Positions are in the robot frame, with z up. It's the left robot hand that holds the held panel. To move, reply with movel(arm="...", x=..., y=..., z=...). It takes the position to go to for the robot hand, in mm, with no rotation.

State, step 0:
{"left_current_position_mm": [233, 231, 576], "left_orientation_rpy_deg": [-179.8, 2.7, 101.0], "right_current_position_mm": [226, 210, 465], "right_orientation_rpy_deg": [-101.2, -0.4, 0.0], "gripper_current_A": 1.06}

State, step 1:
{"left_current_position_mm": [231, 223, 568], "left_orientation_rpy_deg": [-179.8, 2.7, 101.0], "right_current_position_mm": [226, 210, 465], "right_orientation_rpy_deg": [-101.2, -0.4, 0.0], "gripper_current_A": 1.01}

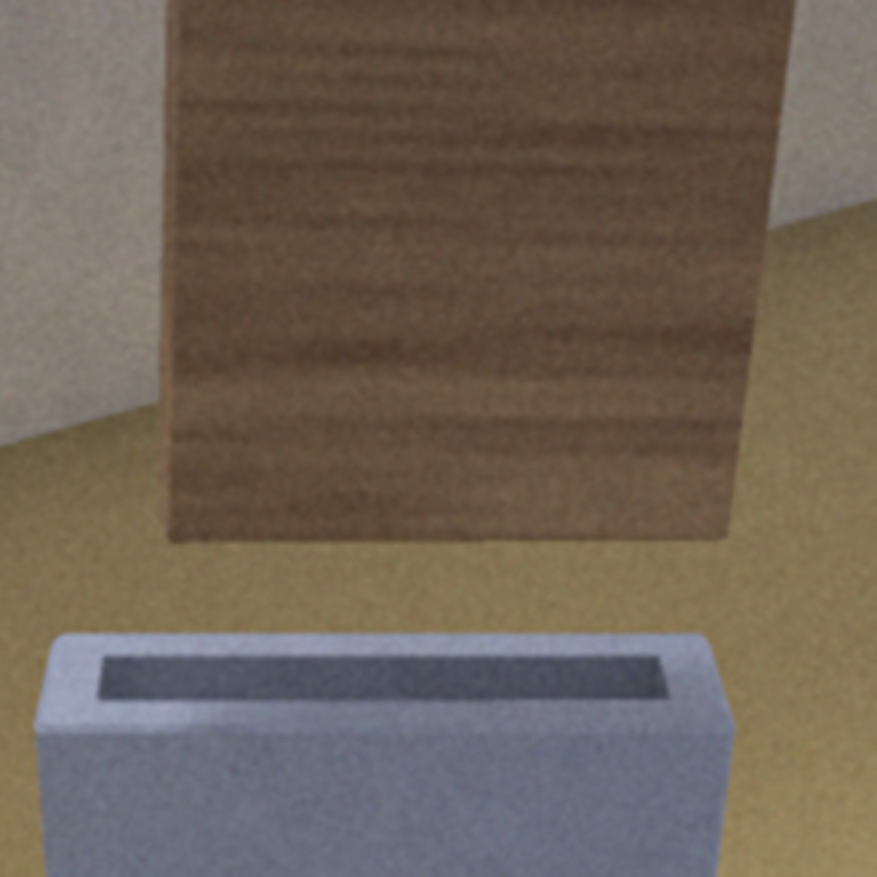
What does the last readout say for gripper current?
1.01 A

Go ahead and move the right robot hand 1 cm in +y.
movel(arm="right", x=226, y=220, z=465)
